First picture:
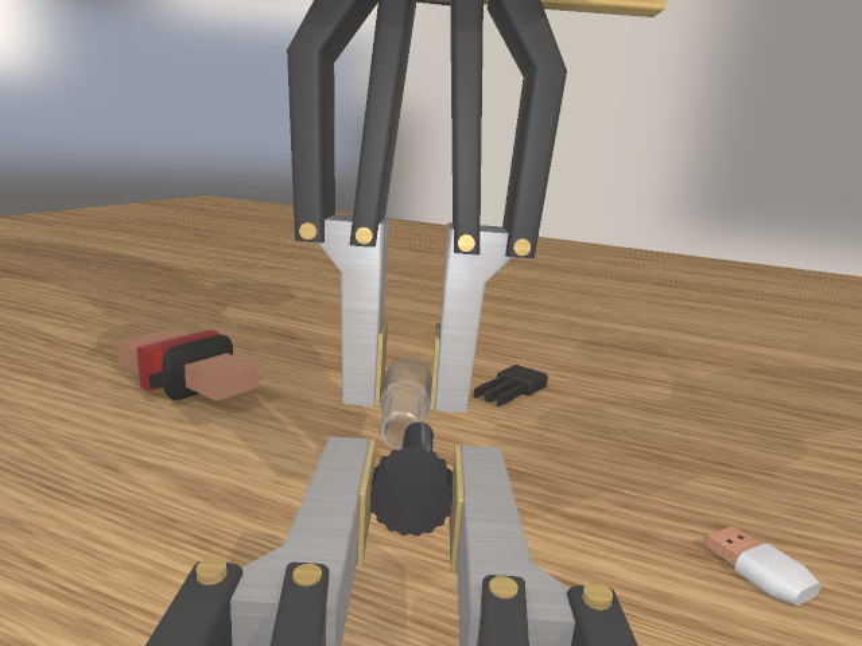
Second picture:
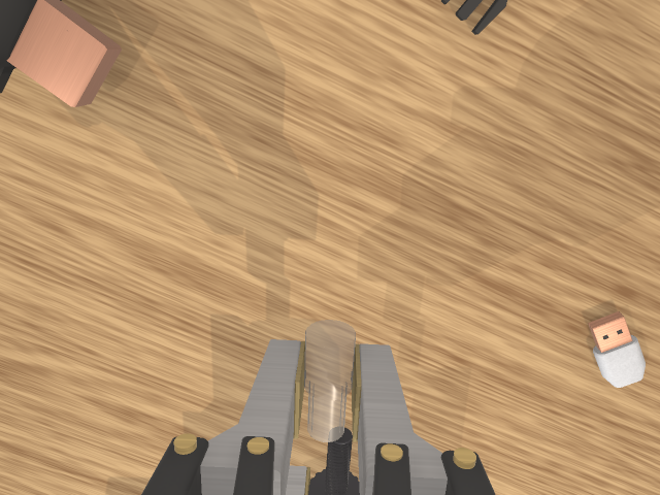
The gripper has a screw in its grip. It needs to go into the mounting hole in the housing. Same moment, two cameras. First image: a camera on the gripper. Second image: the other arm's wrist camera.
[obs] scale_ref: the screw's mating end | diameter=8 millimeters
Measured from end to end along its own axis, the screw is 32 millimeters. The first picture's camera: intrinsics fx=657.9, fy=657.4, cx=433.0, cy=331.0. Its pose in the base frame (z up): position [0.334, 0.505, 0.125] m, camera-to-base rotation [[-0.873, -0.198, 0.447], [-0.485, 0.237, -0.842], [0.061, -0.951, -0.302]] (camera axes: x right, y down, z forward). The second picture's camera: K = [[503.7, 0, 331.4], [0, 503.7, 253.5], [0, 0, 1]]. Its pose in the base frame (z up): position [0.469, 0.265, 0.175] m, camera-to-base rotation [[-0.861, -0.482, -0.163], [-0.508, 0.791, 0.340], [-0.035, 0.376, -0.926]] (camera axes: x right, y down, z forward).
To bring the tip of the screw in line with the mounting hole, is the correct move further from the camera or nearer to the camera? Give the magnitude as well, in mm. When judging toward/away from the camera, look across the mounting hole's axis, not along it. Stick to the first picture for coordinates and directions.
0.7 mm further
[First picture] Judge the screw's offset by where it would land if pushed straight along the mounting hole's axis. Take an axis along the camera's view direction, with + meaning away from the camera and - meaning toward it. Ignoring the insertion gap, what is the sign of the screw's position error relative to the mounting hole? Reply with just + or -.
-
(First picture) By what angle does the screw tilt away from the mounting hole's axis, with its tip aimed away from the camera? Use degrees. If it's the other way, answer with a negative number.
1
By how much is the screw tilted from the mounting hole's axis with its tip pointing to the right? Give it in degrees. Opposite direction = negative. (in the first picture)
1
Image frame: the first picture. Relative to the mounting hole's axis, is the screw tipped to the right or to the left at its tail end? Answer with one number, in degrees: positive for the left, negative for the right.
1
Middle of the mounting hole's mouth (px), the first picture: (401, 432)
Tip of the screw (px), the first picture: (419, 434)
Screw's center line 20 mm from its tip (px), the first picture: (414, 472)
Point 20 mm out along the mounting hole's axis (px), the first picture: (395, 471)
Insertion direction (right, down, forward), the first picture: [0.02, -0.33, 0.94]
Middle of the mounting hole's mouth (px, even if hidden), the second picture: (325, 429)
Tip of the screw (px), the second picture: (340, 434)
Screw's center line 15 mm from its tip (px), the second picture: (337, 469)
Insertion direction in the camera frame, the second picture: [0.04, -0.91, -0.40]
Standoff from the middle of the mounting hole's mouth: 1.2 mm
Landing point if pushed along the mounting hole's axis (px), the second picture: (340, 431)
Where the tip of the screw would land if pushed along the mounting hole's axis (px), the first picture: (419, 432)
